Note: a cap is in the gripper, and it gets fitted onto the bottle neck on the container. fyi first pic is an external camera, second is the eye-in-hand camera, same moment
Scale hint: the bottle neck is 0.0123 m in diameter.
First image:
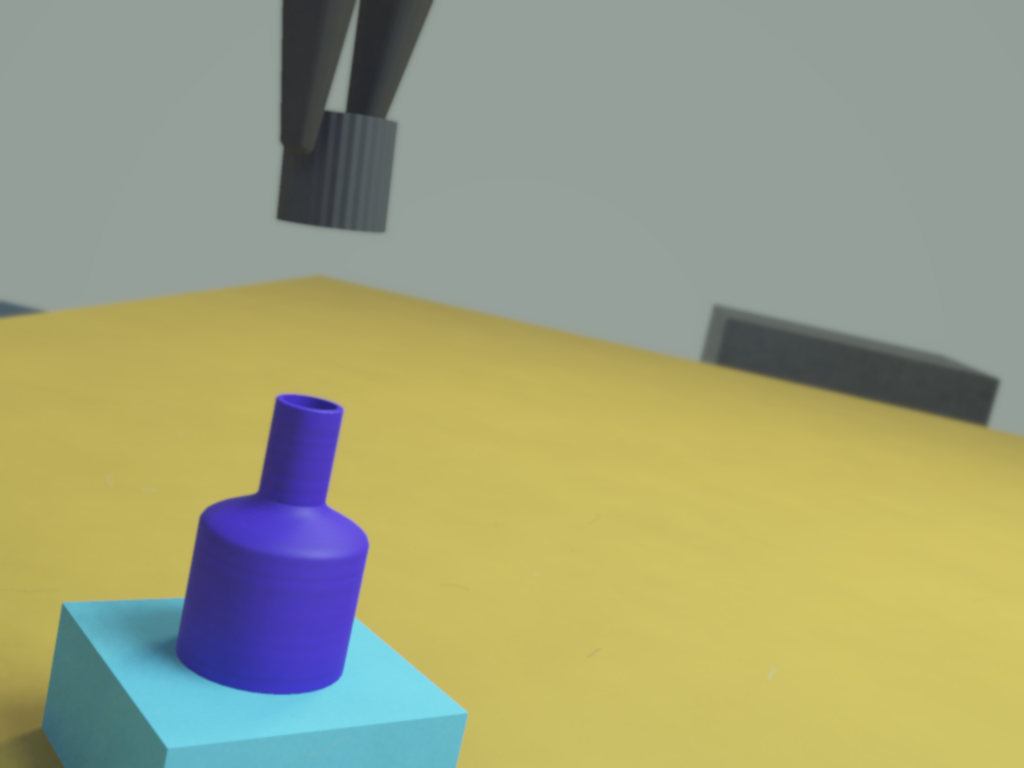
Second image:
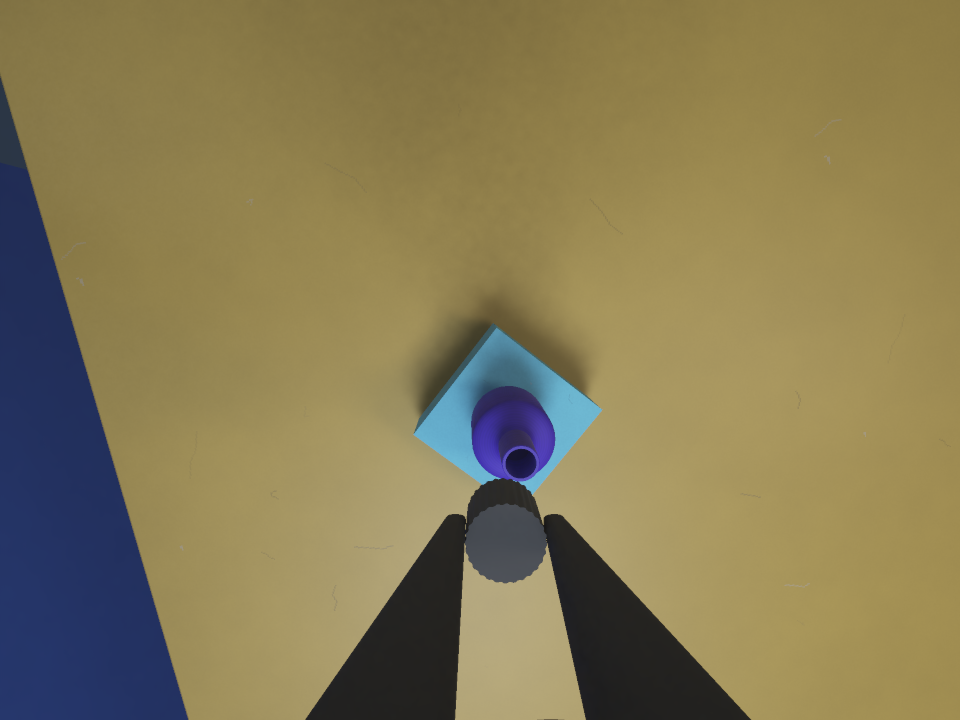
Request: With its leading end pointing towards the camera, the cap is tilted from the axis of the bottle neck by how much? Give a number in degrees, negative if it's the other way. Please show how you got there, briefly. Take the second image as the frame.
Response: If it were straight, the cap would be seen about 26° from end-on
It's seen about 21° from end-on
Its tail end leans 26 - 21 = 5° nearer to the camera, so its leading end points further from the camera
Final answer: -5
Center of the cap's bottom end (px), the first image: (331, 225)
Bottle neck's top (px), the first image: (310, 402)
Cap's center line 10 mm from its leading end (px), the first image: (337, 165)
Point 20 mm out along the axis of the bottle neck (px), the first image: (331, 293)
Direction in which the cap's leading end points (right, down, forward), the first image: [-0.13, 0.98, 0.16]
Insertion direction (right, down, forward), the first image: [-0.21, 0.97, 0.15]
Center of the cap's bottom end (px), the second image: (502, 512)
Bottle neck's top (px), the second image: (520, 463)
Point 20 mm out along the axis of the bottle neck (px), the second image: (528, 488)
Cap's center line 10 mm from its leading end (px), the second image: (504, 528)
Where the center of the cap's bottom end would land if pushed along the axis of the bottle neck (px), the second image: (495, 467)
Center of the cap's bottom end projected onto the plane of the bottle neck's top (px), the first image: (295, 409)
